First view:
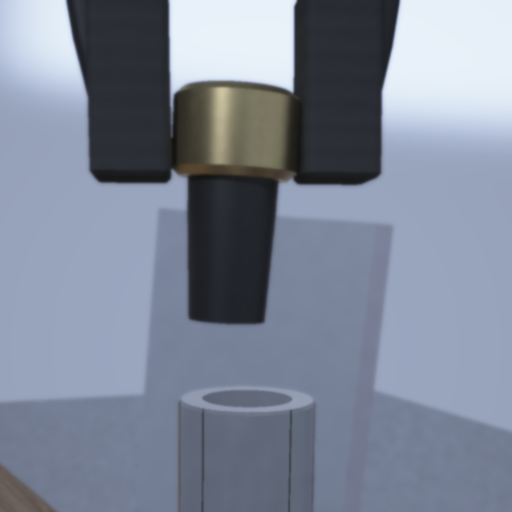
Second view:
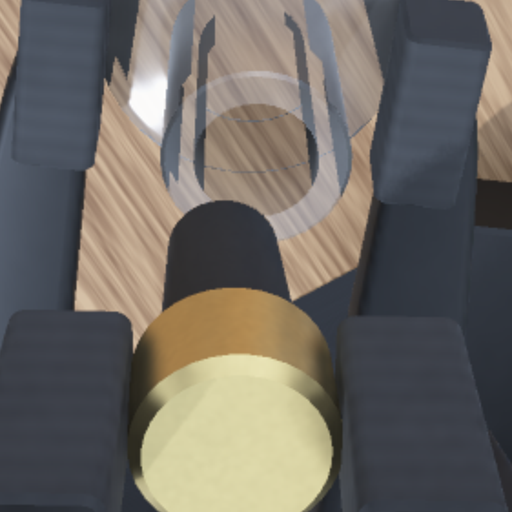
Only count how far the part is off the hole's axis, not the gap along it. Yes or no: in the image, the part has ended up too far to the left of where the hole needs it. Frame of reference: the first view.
Yes
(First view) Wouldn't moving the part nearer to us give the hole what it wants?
No
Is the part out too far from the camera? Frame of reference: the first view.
No
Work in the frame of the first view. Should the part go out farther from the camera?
Yes
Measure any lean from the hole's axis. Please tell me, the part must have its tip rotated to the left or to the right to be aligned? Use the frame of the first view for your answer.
To the right.
